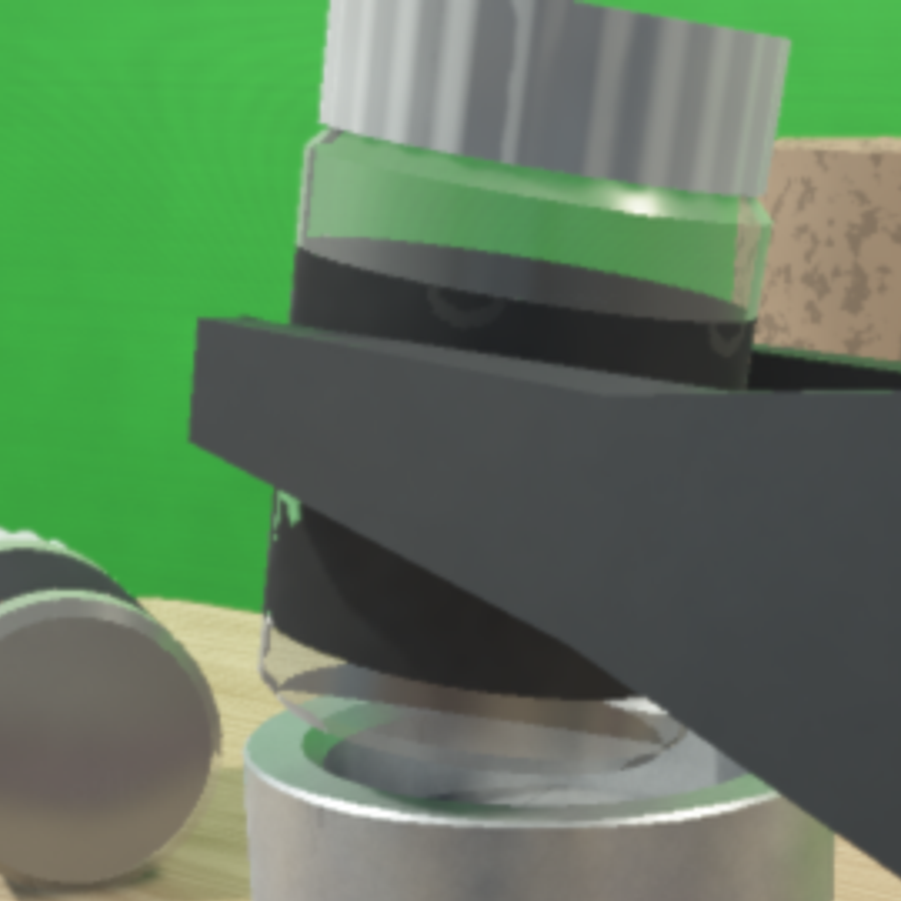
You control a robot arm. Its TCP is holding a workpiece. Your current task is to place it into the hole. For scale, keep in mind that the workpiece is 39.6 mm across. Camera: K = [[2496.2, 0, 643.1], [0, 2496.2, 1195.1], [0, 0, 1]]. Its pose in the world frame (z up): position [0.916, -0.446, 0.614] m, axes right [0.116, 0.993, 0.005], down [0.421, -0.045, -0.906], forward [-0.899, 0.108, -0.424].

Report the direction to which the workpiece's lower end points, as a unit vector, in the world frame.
[-0.02, -0.15, -0.99]
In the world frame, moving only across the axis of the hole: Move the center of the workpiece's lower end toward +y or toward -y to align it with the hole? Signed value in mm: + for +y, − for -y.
7
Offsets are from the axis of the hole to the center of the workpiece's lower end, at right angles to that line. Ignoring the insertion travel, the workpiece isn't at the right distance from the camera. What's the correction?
Move it farther from the camera.
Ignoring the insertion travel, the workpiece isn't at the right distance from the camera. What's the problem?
It's too close to the camera.
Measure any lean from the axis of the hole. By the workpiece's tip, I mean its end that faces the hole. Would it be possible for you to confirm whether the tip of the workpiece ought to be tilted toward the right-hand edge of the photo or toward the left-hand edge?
It ought to be tilted toward the right-hand edge.
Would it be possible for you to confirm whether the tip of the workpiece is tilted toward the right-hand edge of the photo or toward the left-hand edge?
It is tilted toward the left-hand edge.
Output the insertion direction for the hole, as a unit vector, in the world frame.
[0.00, 0.00, -1.00]
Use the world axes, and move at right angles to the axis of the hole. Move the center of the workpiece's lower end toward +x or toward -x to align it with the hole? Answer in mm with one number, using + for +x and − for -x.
-6
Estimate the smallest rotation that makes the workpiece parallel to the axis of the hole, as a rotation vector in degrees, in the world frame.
[9, -1, 0]
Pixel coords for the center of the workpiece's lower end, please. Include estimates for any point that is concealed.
[472, 715]
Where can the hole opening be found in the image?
[542, 738]
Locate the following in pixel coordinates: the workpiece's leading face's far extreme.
[474, 669]
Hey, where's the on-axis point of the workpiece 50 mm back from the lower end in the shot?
[547, 131]
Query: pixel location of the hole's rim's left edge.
[322, 740]
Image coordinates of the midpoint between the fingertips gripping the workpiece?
[396, 374]
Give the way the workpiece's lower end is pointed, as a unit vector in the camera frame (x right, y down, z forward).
[-0.15, 0.90, 0.42]
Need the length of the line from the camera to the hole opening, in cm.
24.1 cm
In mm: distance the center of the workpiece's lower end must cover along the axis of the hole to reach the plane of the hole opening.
4 mm
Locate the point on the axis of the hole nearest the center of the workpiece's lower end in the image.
[541, 698]
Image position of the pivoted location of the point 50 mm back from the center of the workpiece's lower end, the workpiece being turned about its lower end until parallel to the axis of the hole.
[458, 124]
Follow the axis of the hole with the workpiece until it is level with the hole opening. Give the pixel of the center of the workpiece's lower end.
[473, 756]
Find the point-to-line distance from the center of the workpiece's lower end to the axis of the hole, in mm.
9 mm
